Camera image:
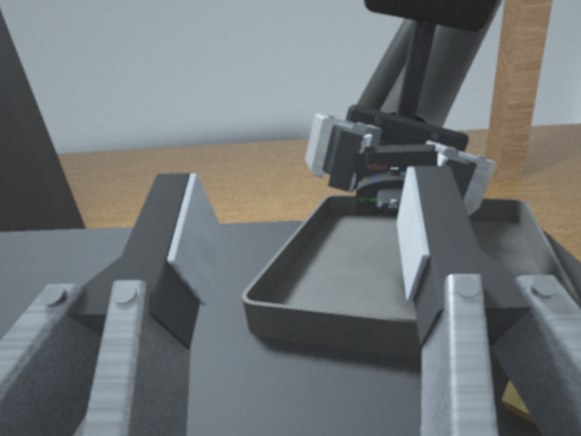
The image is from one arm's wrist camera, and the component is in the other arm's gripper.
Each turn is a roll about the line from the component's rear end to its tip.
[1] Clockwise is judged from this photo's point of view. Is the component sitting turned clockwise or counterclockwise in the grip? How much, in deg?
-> 16° counterclockwise
